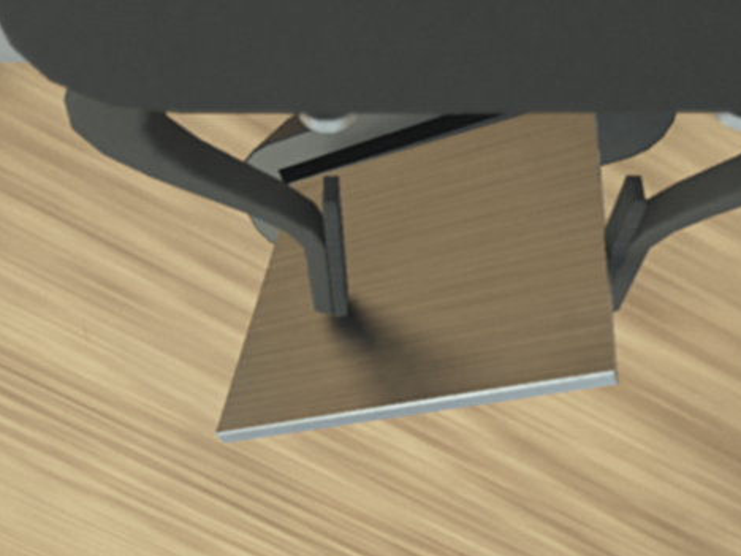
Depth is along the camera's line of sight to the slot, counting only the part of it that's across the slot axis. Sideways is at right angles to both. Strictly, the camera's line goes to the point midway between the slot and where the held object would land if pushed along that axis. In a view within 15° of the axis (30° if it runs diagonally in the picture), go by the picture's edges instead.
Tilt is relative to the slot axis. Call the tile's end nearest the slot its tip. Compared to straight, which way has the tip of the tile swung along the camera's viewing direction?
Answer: Toward the camera
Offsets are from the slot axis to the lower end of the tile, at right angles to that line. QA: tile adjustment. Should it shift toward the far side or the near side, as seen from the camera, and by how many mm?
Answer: Far side, 4.1 mm
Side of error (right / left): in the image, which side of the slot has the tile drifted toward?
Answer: Right
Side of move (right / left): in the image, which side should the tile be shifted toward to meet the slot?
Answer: Left
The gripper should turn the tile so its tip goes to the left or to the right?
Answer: So the tip goes to the right.
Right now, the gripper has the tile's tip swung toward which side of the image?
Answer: Left
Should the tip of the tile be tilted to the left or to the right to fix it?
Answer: The tip should be tilted to the right.
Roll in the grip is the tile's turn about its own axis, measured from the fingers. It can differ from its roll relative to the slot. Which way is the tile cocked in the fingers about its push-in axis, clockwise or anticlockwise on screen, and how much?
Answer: anticlockwise, 24°
